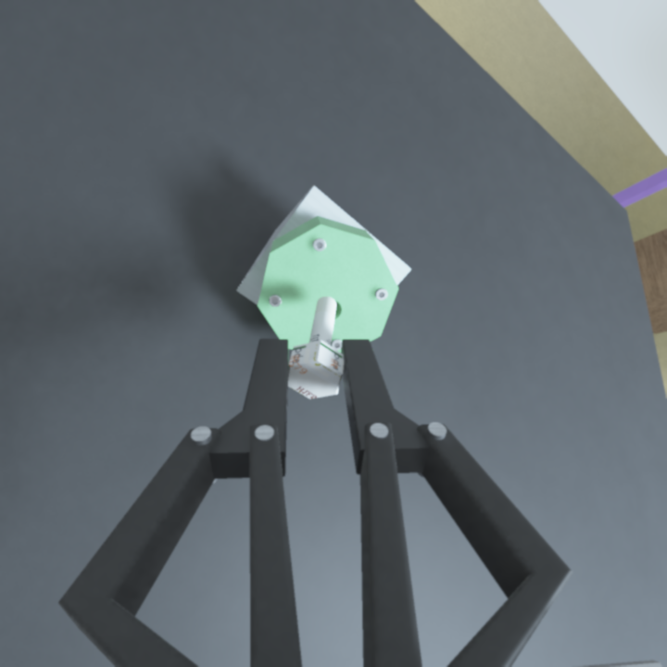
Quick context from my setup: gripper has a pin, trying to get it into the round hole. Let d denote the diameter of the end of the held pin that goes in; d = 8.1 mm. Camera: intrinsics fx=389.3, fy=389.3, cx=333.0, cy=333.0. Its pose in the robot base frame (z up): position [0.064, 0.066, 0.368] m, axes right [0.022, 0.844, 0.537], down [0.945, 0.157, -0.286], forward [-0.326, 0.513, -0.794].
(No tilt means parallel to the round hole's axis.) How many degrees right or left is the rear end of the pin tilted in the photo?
13° left.

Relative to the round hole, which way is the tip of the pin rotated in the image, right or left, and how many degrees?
Right, 13 degrees

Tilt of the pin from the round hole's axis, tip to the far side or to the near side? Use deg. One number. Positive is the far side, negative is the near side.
-14

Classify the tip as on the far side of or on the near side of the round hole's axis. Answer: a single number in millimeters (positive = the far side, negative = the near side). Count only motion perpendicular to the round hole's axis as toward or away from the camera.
-6

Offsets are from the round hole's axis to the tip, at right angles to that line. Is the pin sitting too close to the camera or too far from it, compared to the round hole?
Too close

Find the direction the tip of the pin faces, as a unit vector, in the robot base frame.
[-0.86, 0.36, -0.37]

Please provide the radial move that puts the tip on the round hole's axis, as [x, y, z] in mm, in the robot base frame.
[4.3, 4.2, -2.5]

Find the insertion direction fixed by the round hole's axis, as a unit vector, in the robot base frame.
[-0.69, 0.33, -0.65]

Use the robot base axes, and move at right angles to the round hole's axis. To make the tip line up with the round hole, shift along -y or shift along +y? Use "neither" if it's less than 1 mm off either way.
+y

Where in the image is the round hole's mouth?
x=330, y=310

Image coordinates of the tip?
x=326, y=304

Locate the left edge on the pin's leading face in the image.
x=316, y=305

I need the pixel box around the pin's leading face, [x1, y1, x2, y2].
[316, 296, 336, 312]

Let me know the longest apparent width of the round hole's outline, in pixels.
19 px

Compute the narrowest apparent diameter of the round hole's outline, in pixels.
18 px

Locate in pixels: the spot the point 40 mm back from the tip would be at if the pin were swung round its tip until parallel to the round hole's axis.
x=335, y=347

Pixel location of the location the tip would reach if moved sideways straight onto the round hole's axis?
x=332, y=318

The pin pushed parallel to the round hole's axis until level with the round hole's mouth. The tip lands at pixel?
x=324, y=296
